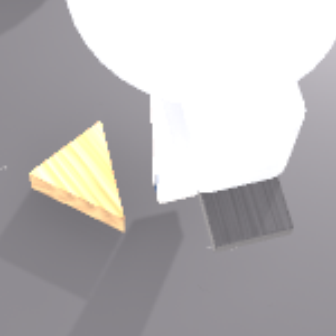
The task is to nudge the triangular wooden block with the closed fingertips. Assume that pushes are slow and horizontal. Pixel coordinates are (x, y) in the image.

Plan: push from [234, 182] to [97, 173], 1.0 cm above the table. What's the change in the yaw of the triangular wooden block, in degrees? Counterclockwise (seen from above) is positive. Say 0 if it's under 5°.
0
